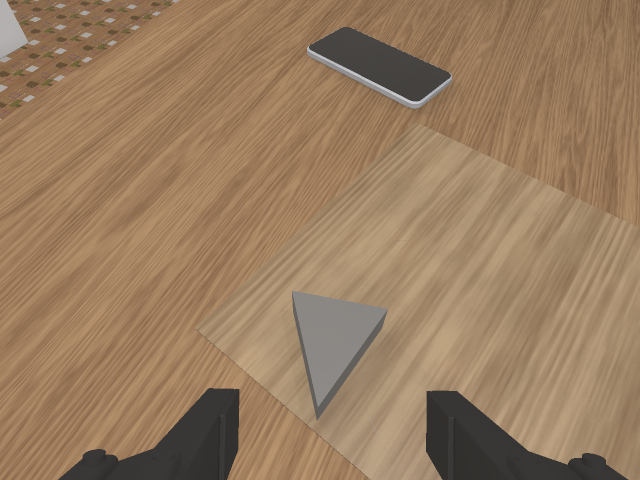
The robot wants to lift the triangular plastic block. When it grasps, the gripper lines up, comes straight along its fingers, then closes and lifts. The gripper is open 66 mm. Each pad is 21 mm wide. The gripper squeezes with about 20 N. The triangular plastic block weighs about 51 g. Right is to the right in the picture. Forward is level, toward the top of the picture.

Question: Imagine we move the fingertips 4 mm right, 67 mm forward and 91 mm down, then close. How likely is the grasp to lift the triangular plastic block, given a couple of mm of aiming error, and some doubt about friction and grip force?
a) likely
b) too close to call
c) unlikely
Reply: a

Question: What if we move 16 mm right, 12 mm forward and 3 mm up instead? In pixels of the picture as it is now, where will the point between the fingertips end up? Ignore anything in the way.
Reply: (376, 382)

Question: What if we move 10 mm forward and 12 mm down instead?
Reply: (330, 401)

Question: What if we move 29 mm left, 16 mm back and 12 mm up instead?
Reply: (241, 465)

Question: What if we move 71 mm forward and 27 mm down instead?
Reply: (327, 285)

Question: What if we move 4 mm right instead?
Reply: (343, 420)

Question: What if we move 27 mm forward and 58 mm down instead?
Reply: (326, 395)
